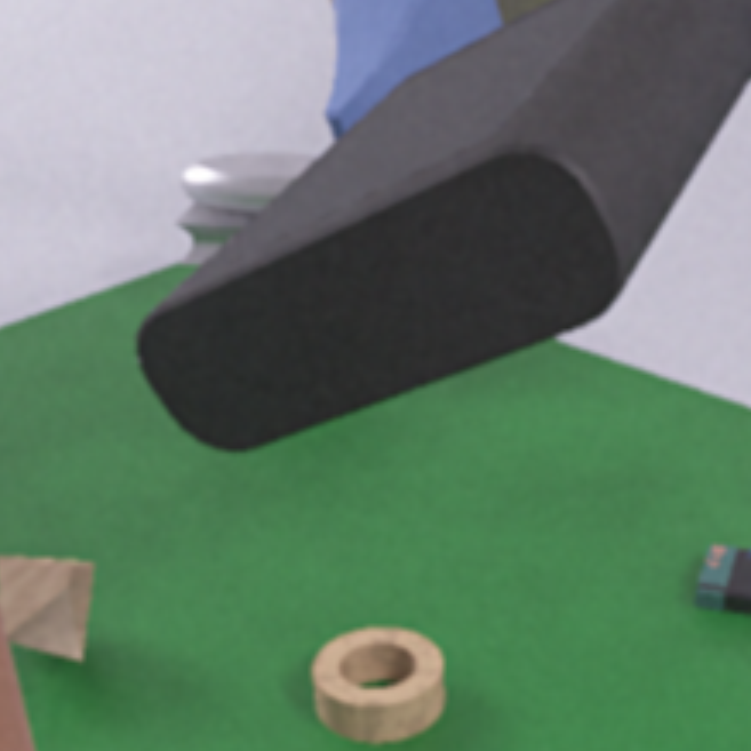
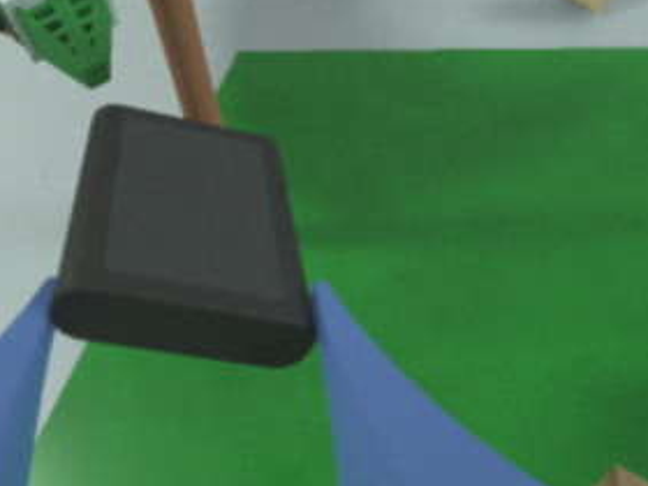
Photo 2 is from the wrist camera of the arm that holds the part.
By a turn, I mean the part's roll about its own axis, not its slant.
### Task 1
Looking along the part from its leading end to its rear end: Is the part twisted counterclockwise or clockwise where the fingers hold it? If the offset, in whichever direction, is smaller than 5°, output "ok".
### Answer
Counterclockwise

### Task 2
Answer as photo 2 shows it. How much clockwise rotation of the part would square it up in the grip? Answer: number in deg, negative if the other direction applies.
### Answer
-14

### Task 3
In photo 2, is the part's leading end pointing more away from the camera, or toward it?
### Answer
Away

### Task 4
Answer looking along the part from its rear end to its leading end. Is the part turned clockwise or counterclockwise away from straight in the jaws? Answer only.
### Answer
Clockwise

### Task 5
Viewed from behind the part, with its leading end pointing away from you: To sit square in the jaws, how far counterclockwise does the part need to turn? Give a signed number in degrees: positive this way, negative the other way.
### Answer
14
